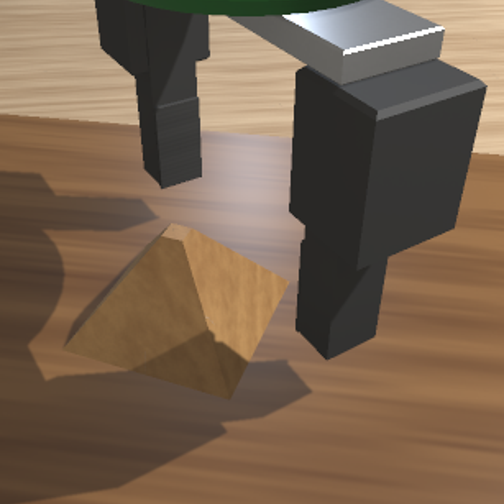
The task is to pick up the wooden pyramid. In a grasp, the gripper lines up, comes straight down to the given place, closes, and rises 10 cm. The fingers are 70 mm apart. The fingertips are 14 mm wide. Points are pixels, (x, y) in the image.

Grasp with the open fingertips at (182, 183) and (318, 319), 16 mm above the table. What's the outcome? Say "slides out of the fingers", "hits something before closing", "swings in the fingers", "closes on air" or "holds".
slides out of the fingers
